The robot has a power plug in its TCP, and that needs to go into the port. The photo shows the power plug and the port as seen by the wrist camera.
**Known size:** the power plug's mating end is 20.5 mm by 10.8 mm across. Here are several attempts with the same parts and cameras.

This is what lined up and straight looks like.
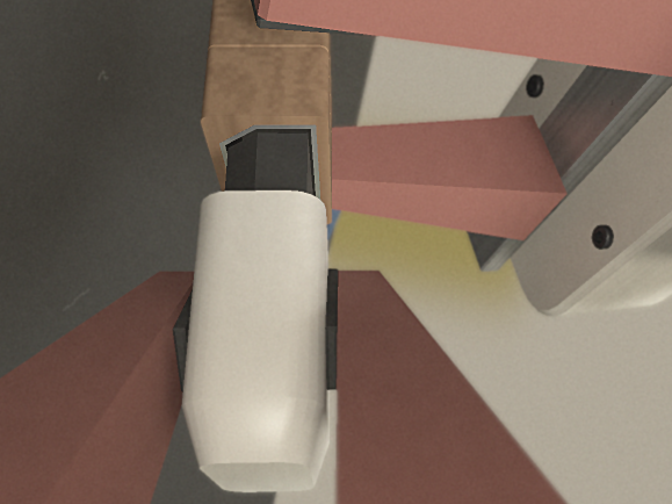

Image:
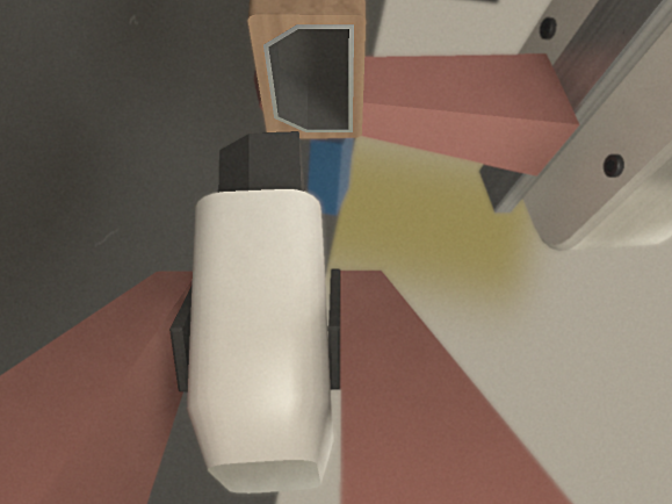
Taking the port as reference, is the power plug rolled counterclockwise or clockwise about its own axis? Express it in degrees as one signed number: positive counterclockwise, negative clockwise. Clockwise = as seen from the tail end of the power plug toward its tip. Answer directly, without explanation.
0
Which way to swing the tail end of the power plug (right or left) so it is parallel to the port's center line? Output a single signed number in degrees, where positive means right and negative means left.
-3
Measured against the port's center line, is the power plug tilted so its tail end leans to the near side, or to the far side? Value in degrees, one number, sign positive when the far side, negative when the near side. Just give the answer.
-1
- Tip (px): (266, 178)
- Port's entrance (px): (311, 84)
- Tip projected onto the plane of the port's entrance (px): (270, 85)
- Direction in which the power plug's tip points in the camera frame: [-0.07, -0.91, 0.40]

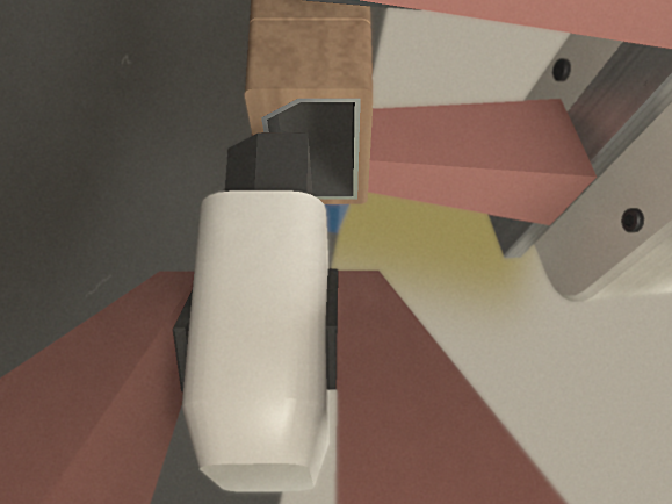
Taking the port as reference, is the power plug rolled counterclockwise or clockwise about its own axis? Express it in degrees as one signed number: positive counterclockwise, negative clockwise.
0
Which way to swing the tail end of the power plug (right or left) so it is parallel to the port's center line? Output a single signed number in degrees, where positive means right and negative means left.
0
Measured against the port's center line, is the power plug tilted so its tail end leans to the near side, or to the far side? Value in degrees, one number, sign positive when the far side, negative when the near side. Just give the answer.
0
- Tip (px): (274, 178)
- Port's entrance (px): (313, 154)
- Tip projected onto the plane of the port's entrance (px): (274, 163)
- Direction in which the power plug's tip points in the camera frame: [-0.02, -0.92, 0.39]
